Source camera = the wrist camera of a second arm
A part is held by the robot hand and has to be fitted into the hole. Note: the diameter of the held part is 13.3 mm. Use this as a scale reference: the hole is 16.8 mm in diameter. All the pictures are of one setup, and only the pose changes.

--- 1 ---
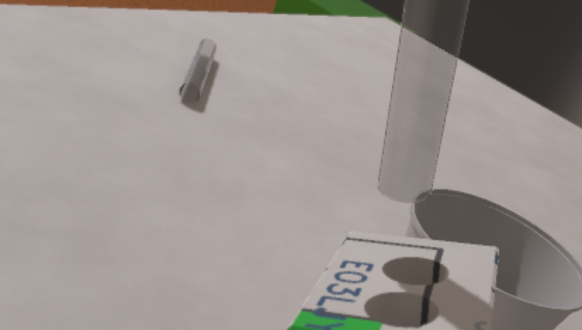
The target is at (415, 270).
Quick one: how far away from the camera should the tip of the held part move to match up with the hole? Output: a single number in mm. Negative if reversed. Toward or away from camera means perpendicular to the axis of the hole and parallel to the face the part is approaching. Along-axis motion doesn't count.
-3.0
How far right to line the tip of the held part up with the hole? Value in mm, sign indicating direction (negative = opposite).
4.2
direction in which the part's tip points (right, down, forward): [-0.10, 0.85, 0.51]
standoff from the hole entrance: 19.6 mm

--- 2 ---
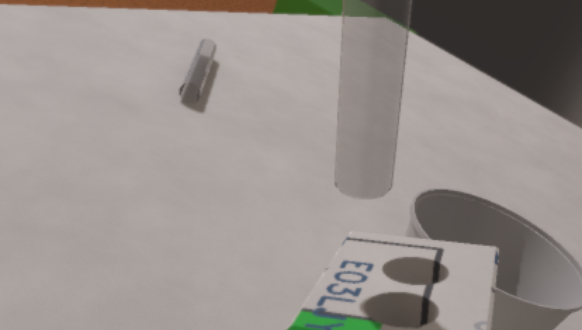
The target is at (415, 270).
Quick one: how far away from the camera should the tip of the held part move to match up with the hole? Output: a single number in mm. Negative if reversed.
7.9
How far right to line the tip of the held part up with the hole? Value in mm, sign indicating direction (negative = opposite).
13.5
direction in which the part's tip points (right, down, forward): [-0.03, 0.82, 0.56]
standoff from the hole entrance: 24.2 mm

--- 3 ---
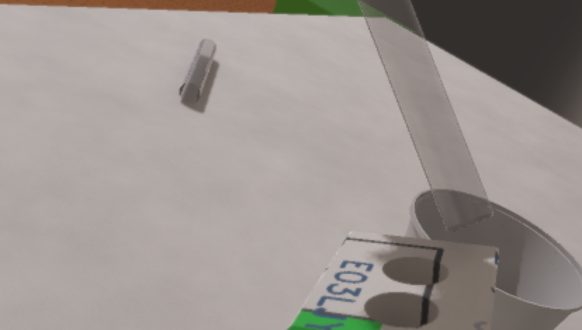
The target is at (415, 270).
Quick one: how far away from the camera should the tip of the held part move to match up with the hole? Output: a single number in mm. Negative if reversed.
-20.6
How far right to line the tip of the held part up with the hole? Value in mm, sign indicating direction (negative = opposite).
-13.3
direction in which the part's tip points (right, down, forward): [0.35, 0.93, -0.06]
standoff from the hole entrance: 5.7 mm

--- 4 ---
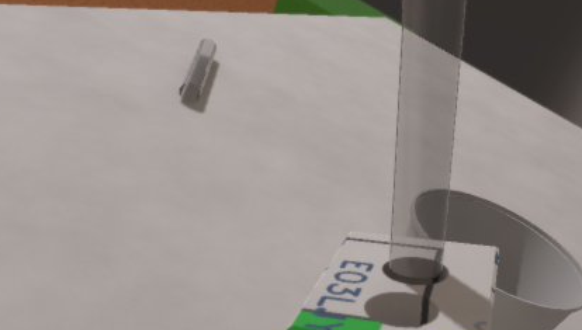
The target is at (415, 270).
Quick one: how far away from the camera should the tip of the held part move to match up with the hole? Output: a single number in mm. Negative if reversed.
0.0
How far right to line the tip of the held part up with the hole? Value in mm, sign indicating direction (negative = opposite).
0.0
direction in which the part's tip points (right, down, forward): [-0.01, 0.92, 0.40]
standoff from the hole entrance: 0.1 mm

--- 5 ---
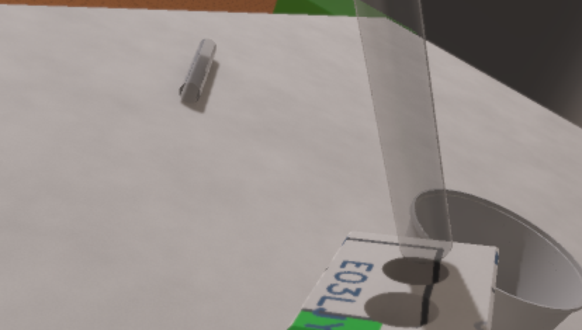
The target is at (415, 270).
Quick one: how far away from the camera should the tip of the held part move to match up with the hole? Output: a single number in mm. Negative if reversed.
-4.4
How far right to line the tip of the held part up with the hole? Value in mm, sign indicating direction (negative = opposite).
-2.5
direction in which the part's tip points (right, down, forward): [0.21, 0.82, 0.54]
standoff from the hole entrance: 3.9 mm

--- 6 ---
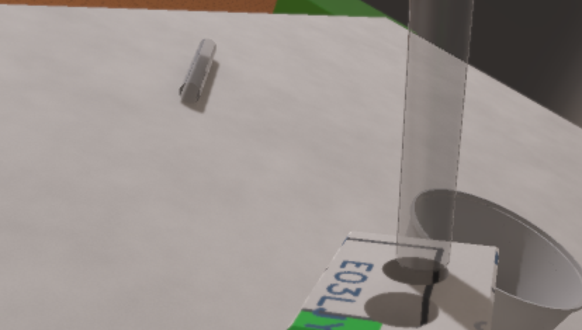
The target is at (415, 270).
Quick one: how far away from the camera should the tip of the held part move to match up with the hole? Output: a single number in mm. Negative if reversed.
1.2
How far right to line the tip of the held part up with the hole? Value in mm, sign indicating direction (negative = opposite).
-1.5
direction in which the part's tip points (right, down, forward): [-0.01, 0.92, 0.40]
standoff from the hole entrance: 2.9 mm

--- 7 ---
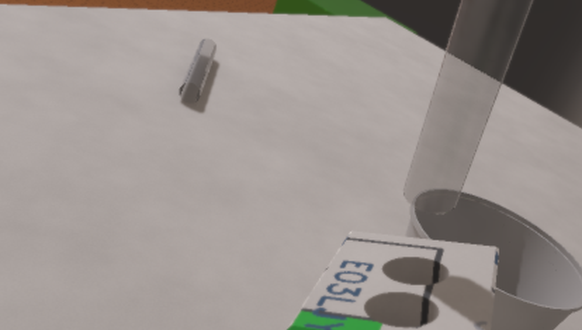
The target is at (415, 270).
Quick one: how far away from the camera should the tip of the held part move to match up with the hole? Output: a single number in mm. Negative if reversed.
-1.8
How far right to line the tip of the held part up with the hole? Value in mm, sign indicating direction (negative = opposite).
-2.0
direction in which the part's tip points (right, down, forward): [-0.18, 0.76, 0.63]
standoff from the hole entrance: 18.4 mm

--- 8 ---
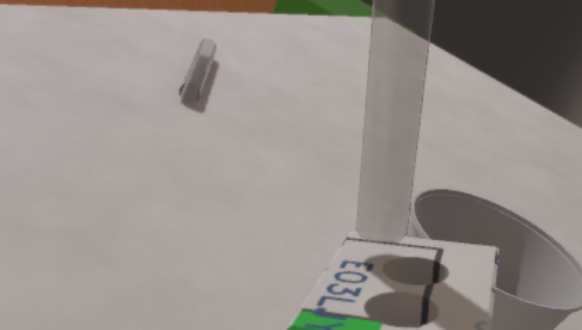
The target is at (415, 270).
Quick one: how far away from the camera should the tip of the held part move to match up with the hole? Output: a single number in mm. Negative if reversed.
-6.4
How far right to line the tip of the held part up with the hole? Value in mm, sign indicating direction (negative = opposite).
9.2
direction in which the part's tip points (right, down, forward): [-0.05, 0.89, 0.46]
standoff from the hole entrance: 6.9 mm
